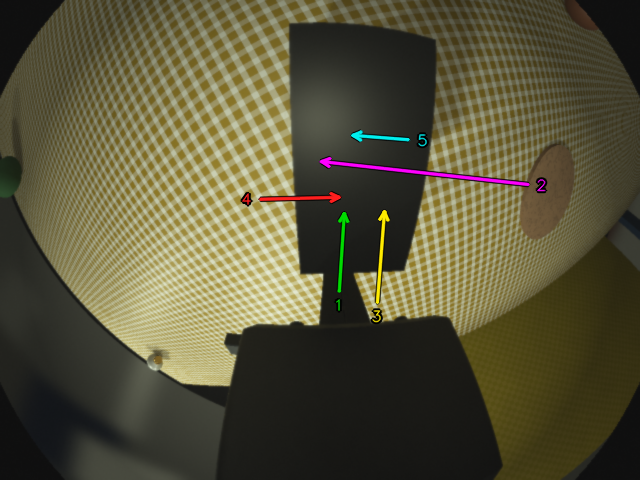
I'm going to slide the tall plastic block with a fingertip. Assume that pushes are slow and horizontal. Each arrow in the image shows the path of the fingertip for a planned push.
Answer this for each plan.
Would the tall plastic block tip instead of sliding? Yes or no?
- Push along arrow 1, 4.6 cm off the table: No
